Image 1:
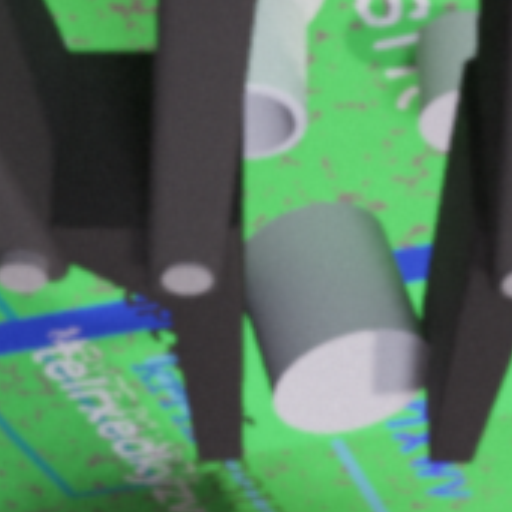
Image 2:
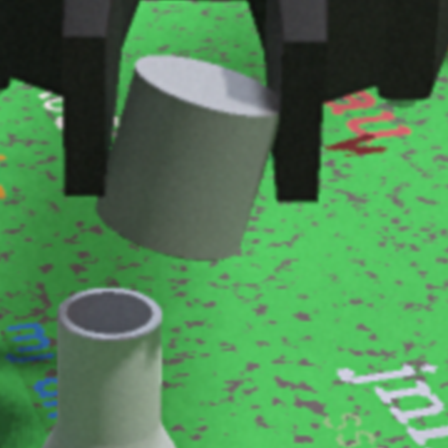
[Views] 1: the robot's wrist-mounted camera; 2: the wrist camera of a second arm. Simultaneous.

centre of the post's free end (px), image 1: (249, 123)
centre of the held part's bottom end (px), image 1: (310, 254)
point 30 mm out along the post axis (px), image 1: (246, 329)
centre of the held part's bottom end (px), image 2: (167, 227)
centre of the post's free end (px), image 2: (109, 312)
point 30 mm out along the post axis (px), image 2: (110, 106)
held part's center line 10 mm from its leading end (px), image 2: (188, 156)
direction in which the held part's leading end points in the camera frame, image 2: [-0.25, 0.92, 0.30]
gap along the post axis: 16 mm
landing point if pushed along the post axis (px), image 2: (165, 335)
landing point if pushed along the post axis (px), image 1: (309, 152)
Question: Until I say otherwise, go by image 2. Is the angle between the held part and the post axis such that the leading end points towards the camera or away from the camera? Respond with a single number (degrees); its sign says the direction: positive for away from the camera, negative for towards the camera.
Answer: -5
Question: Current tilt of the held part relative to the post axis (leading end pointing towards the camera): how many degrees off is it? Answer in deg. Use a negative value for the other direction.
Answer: 5
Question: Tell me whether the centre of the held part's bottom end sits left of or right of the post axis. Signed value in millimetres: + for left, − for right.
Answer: -7
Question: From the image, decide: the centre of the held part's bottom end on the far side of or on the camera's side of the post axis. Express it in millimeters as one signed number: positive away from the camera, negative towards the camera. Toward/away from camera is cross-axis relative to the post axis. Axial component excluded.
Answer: -6
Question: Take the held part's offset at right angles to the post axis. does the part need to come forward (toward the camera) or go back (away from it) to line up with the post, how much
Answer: back, 6 mm
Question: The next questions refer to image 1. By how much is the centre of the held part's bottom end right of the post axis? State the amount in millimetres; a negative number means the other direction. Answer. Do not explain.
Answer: 7
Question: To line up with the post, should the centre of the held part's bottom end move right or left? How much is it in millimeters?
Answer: left, 7 mm
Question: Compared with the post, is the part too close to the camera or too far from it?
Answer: Too far
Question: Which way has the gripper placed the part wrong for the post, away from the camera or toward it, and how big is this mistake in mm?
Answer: Away from the camera, 6 mm.
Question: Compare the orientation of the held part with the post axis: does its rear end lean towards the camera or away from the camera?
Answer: towards
